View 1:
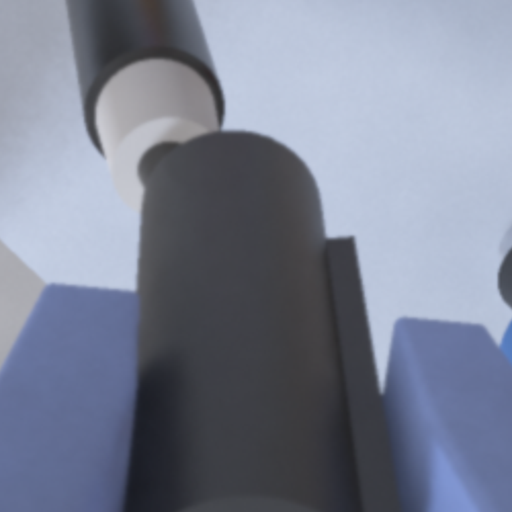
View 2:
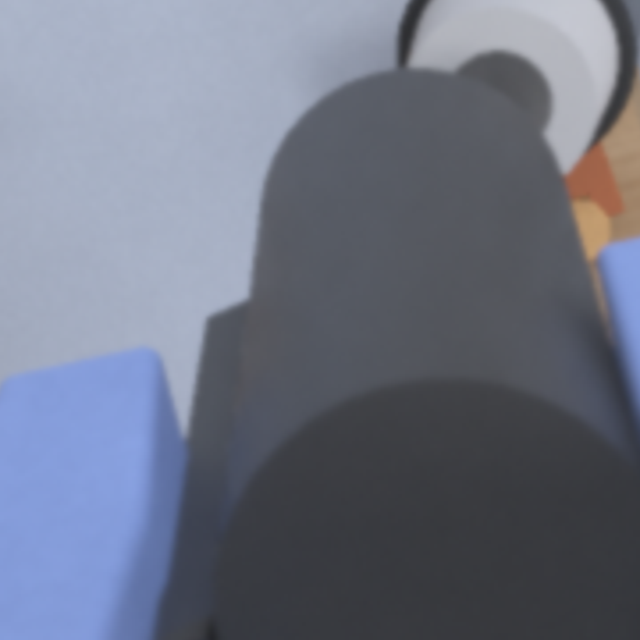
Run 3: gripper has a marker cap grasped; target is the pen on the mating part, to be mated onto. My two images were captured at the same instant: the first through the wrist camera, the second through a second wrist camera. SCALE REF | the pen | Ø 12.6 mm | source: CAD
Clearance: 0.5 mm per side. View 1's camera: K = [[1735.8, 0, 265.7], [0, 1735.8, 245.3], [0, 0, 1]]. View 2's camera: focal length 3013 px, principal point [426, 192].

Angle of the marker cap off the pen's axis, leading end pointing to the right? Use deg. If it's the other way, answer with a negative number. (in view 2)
-7
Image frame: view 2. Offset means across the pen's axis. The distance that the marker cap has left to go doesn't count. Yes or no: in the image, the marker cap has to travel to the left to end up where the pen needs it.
No
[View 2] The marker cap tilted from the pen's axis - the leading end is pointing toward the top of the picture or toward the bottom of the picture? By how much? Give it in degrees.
Down, 1 degree
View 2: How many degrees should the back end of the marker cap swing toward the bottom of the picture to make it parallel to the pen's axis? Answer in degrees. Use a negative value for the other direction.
1
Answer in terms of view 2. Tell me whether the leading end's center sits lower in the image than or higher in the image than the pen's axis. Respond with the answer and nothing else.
Lower
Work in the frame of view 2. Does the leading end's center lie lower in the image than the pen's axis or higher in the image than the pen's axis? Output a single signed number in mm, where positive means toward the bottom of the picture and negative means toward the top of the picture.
3.5
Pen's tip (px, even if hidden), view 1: [178, 209]
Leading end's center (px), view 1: [231, 210]
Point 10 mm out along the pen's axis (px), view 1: [191, 262]
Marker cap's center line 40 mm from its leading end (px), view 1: [241, 461]
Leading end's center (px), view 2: [414, 218]
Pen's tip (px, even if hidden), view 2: [486, 137]
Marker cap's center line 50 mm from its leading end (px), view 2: [440, 545]
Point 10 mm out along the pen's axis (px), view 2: [470, 182]
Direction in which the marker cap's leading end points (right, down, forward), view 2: [-0.02, -0.24, 0.97]
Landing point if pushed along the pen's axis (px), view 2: [423, 196]
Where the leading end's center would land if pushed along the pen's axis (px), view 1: [224, 187]
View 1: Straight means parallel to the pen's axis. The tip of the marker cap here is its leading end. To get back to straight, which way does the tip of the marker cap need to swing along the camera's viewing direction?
Toward the camera
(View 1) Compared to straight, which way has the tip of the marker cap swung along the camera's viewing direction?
Away from the camera
